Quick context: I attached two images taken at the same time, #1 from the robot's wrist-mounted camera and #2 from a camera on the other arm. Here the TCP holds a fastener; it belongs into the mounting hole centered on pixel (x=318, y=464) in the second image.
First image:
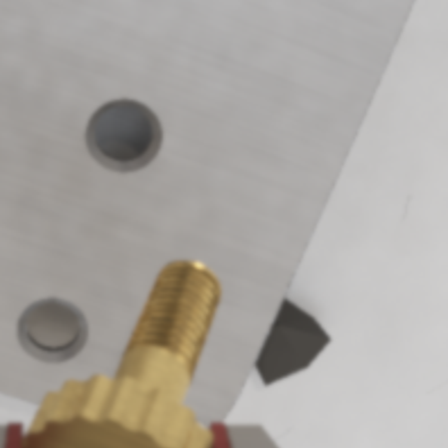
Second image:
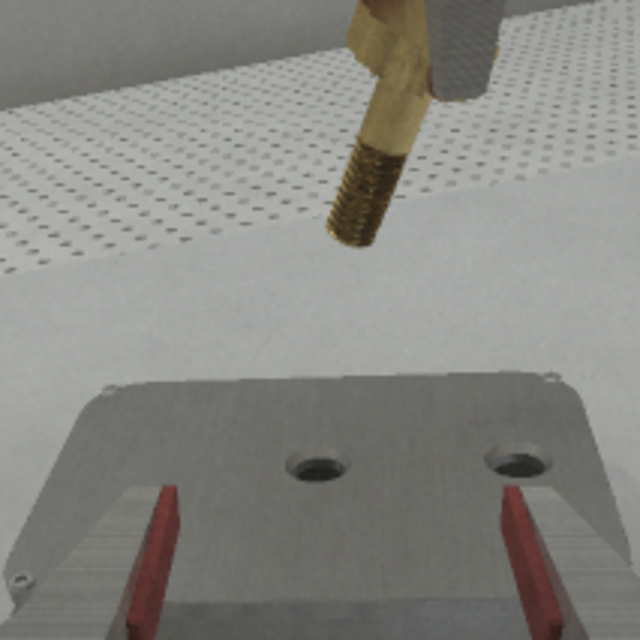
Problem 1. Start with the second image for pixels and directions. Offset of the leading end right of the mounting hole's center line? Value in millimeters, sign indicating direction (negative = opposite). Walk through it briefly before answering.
Leading end at [349, 233], mounting hole at [318, 464]
Gap along the axis ≈ 42.9 mm
Pushed straight in, it lands at [357, 433]
Its miss has a component of 41.0 px right
Scale that way ≈ 4.84 px/mm
Offset = 41.0 / 4.84 = 8.5 mm
Answer: 8.5
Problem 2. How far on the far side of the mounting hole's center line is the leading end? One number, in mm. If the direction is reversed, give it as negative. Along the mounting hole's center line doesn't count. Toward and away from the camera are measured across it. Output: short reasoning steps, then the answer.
The second image: leading end at [349, 233], mounting hole at [318, 464]
The first image: leading end at [189, 285], mounting hole at [124, 136]
Let g be the gap along the axis, d the offset away from the second image's camera, and s the offset to the right in the second image
s ≈ 8.5 mm
In the second image it looks 42.4 mm out along the axis: 0.85 g + 0.52 d - 0.01 s = 42.4
In the first image it looks 7.5 mm across the axis (right is positive): 0.93 d - 0.36 s = 7.5
Solving: g = 43.0 mm, d = 11.4 mm
Answer: 11.4
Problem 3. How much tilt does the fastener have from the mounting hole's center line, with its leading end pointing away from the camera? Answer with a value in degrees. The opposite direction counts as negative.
13
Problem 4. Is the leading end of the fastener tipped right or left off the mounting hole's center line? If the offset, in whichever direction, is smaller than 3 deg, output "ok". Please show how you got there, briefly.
Leading end at [349, 233]
30 mm back along its center line: [408, 81]
If it were straight, that would be at [341, 60]
The difference has a component of 63.7 px right
At about 5.97 px/mm, that's 63.7 / 5.97 = 10.7 mm
Its tail end leans asin(10.7 / 30) = 21° that way, so its leading end points left
Answer: Left
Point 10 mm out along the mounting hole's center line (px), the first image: [125, 150]
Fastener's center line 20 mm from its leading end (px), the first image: [153, 377]
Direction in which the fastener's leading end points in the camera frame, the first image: [0.30, -0.72, 0.63]
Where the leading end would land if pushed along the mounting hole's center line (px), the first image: [171, 196]
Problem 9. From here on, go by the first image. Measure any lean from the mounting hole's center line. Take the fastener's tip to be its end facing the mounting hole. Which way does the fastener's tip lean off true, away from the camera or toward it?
Toward
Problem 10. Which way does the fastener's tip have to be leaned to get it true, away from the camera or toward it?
Away
